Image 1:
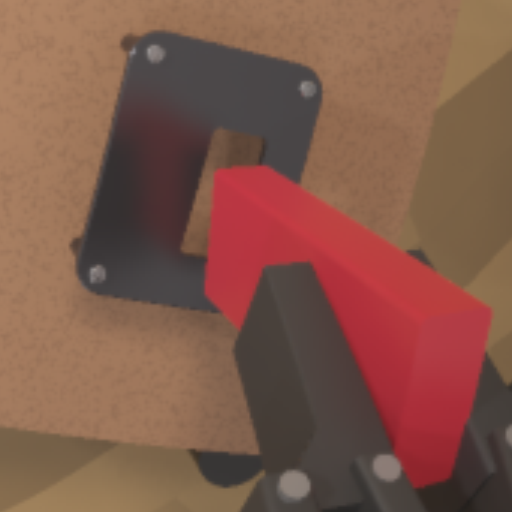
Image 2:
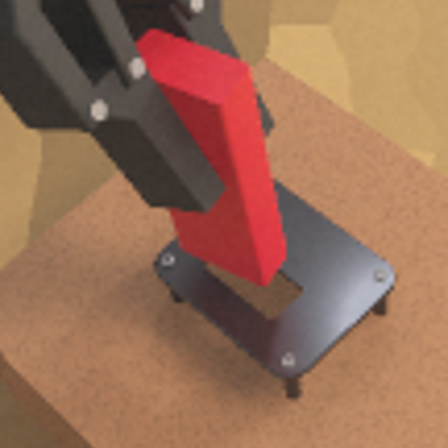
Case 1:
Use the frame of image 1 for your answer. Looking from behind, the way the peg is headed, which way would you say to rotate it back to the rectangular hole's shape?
Clockwise.

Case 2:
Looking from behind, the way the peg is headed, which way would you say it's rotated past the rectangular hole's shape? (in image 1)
Counterclockwise.

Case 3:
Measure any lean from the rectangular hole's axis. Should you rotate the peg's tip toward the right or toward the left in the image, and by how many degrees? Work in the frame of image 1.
Toward the right, 2°

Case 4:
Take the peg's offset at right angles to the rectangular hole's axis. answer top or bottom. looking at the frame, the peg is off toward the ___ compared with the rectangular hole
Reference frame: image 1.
bottom

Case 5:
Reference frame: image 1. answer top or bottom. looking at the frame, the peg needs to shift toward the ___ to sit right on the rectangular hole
top

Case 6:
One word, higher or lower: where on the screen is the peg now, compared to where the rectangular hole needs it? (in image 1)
lower
